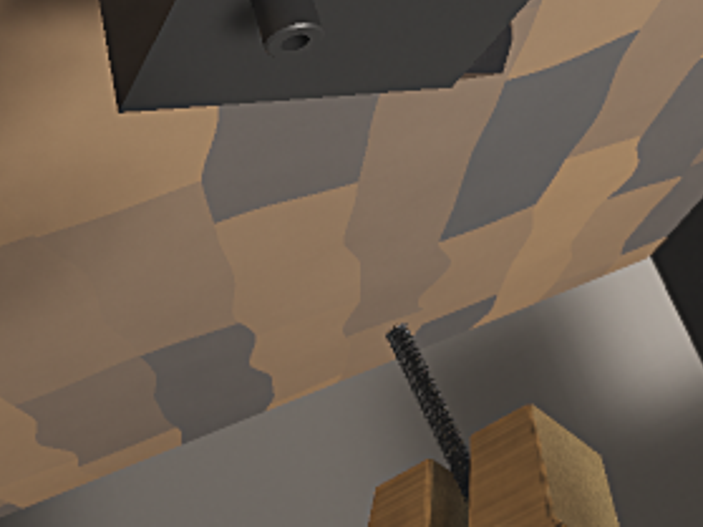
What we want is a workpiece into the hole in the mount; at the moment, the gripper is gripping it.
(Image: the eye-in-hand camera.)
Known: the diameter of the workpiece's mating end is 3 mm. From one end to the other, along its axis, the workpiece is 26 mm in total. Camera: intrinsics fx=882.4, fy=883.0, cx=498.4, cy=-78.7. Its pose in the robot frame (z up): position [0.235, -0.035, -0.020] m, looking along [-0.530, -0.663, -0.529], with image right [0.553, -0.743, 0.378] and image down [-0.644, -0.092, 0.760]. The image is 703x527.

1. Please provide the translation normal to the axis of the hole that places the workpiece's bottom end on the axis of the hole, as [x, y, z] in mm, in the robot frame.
[1.0, 2.4, 0.0]

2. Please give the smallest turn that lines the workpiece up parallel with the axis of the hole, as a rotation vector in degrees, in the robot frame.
[-3, -10, 0]

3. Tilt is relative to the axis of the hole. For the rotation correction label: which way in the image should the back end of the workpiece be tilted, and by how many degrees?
Left, 8°

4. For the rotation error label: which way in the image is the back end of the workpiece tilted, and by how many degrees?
Right, 8°

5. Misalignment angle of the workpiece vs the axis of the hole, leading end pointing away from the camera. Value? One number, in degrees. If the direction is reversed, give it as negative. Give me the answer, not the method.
6

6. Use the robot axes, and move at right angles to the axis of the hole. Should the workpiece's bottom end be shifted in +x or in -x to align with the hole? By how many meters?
+x, 0.0010 m

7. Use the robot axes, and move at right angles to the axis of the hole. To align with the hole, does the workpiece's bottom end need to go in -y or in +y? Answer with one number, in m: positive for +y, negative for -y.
0.0024
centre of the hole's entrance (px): (295, 42)
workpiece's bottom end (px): (395, 329)
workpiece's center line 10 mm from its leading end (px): (434, 408)
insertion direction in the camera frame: [-0.38, -0.76, 0.53]
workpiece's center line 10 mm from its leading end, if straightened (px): (423, 416)
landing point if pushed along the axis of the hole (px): (306, 46)
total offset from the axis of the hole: 0.0026 m
